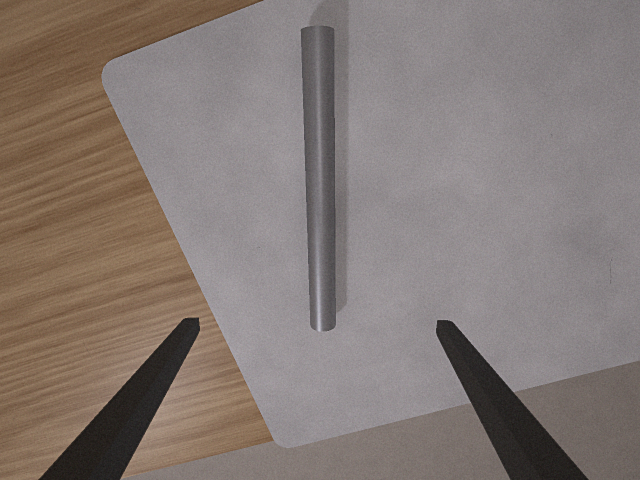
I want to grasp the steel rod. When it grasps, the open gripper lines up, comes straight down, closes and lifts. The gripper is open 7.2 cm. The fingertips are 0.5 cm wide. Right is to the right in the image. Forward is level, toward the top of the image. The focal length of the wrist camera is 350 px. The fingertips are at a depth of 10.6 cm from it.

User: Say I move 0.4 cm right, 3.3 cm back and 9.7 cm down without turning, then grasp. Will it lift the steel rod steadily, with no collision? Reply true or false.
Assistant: false

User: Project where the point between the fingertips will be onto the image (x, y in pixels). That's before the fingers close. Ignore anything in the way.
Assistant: (326, 283)

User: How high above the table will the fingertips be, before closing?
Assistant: 1.5 cm
